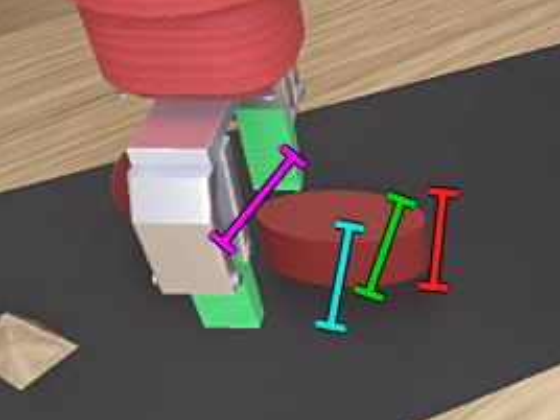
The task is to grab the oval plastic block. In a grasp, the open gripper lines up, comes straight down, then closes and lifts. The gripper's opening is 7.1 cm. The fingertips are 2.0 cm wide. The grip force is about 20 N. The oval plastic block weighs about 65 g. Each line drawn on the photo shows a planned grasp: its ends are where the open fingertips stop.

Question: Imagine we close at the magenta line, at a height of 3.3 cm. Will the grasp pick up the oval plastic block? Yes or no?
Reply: No
